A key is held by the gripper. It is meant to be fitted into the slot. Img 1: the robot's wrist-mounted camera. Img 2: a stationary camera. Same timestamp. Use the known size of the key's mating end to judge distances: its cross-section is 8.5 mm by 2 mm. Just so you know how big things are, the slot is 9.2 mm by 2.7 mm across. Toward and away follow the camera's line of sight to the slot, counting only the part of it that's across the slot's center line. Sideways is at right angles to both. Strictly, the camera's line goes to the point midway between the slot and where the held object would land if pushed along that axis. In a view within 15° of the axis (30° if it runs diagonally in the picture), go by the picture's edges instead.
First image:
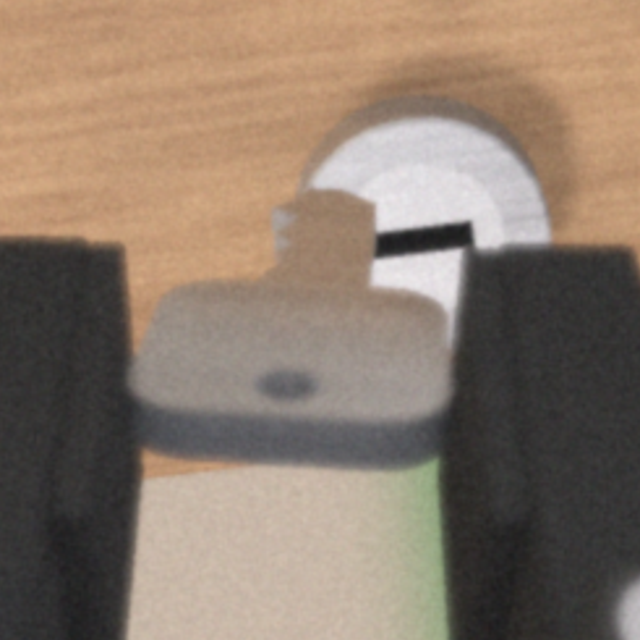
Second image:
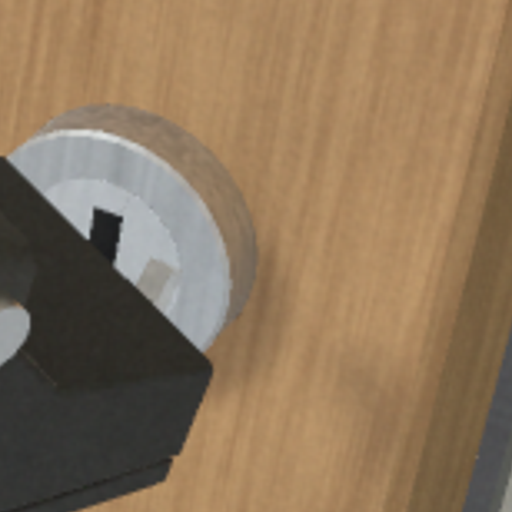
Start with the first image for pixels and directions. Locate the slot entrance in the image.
[422, 240]
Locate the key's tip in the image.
[325, 200]
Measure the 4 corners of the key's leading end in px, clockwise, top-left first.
[310, 187], [341, 189], [340, 212], [309, 211]
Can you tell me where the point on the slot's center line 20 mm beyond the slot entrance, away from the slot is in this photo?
[441, 358]
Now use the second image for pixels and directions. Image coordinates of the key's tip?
[166, 278]
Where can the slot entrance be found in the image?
[101, 257]
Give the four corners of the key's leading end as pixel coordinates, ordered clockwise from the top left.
[160, 259], [183, 270], [172, 296], [149, 285]
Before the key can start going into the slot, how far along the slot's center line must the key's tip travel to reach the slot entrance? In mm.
10.3 mm
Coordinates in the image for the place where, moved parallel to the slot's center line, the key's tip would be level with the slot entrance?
[222, 222]
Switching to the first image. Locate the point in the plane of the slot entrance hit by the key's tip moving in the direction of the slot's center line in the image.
[323, 149]
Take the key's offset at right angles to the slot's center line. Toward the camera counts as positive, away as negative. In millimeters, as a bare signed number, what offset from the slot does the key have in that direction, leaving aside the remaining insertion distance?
9.5
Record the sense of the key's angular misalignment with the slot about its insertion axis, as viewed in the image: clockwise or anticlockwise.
clockwise
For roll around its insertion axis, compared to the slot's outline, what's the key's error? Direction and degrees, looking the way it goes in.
Clockwise 9°
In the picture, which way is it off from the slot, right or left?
left
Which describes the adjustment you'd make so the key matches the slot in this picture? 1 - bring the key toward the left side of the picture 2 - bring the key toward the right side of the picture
2
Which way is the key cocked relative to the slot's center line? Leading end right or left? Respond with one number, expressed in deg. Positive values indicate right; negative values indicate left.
4
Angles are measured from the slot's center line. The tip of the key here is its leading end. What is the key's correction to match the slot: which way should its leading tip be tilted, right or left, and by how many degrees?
Left, 4 degrees
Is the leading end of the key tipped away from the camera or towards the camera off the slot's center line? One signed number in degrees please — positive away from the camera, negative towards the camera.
6
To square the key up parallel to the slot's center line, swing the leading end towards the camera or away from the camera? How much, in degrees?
Towards, 6 deg
